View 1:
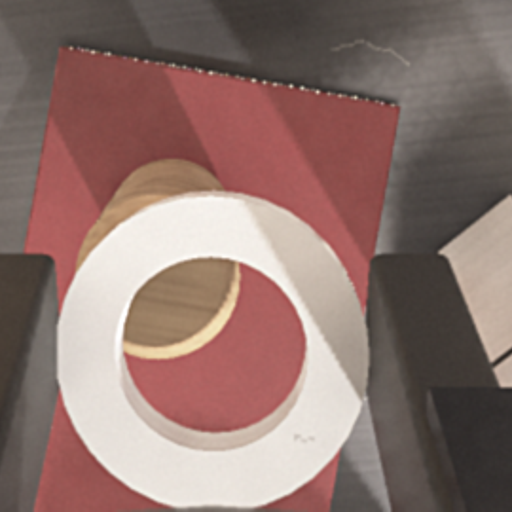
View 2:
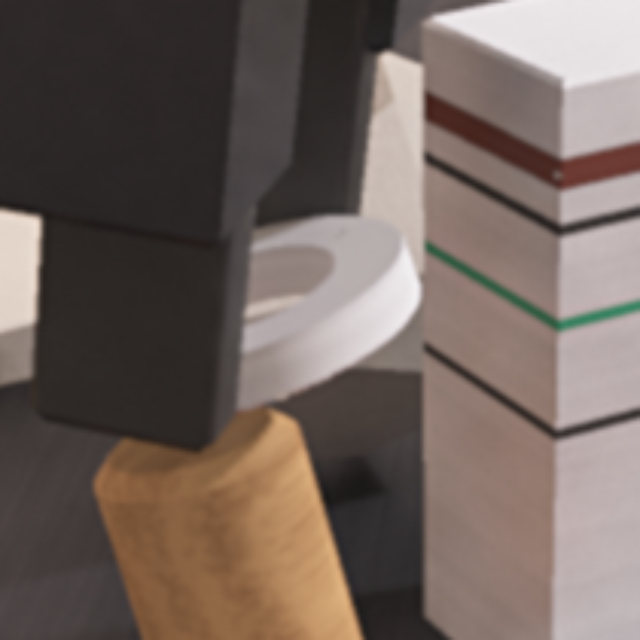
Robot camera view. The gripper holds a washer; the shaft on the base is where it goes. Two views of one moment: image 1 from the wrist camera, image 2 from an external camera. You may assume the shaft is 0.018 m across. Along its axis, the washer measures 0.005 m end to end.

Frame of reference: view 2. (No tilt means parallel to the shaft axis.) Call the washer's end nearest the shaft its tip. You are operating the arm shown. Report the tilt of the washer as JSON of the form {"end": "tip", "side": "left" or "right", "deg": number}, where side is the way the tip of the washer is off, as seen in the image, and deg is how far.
{"end": "tip", "side": "right", "deg": 3}

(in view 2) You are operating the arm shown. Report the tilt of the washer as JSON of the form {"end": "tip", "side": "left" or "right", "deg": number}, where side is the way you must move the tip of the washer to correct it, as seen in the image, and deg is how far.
{"end": "tip", "side": "left", "deg": 3}

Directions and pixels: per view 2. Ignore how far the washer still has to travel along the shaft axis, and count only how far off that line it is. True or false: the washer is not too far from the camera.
False

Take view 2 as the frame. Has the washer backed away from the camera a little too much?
Yes

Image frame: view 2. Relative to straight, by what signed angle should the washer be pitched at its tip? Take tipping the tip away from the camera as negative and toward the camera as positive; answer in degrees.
+3°

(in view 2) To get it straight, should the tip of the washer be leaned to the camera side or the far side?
Lean it 3° to the camera side.

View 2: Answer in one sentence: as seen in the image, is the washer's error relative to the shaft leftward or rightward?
Its error is rightward.
